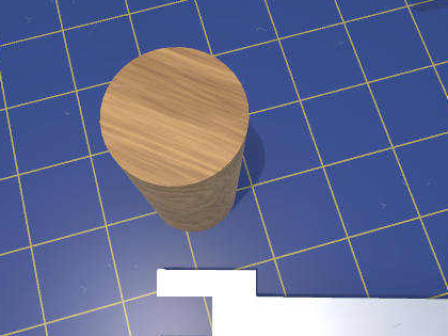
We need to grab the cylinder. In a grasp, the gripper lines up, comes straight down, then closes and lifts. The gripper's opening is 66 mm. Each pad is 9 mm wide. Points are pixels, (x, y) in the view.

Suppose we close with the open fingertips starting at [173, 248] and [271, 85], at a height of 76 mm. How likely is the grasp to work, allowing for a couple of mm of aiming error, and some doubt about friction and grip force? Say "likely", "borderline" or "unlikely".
borderline
